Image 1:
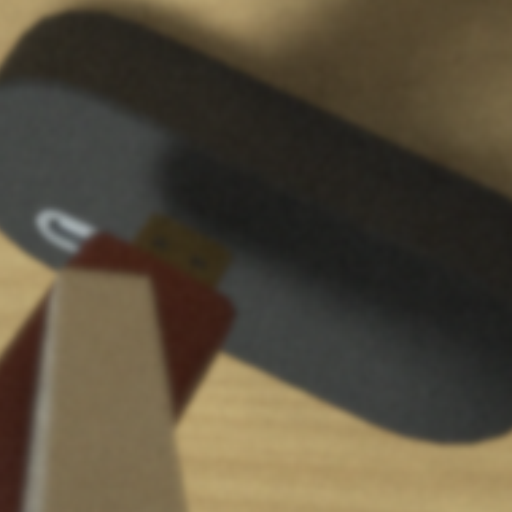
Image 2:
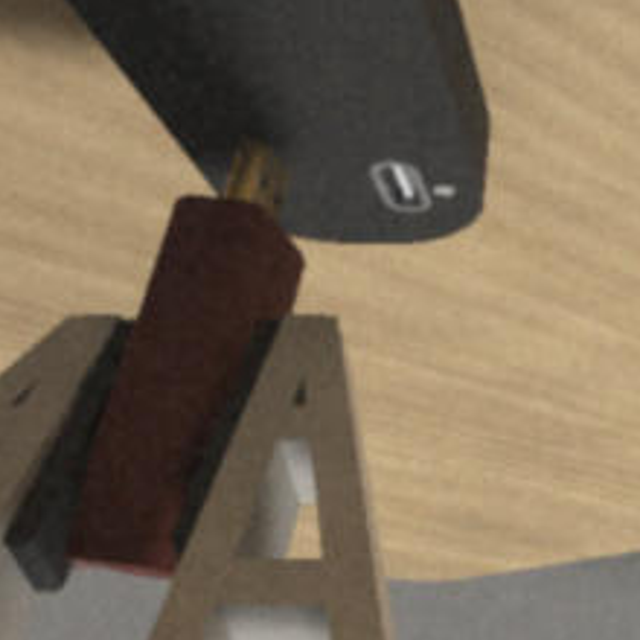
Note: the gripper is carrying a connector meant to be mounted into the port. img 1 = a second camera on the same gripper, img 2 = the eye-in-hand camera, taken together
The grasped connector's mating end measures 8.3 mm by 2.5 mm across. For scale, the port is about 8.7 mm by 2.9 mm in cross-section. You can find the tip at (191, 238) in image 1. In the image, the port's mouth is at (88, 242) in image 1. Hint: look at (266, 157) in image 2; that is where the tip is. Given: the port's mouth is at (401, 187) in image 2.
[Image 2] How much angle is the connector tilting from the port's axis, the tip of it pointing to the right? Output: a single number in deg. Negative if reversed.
5
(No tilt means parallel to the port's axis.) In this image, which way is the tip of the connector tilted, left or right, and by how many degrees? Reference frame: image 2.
Right, 5 degrees
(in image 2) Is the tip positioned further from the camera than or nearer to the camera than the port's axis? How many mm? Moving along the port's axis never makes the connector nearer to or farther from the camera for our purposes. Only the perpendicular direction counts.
Nearer, 5 mm
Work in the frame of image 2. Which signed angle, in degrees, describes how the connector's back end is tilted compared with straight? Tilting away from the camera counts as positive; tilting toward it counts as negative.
+5°
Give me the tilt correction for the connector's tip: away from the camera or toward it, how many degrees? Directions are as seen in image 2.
Away from the camera, 5°
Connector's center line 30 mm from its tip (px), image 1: (24, 492)
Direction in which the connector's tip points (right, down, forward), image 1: [0.42, -0.65, 0.63]
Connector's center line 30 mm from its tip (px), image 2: (167, 489)
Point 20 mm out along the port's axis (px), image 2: (377, 381)
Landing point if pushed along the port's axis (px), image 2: (270, 140)
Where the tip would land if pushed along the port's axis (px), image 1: (199, 223)
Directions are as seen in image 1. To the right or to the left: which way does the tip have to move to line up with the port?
Left
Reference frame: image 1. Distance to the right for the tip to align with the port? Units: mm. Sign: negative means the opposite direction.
-8
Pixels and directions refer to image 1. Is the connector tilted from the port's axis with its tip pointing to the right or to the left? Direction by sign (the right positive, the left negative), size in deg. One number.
4
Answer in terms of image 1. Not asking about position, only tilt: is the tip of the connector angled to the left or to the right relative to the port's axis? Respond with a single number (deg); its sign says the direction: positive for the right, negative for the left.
4
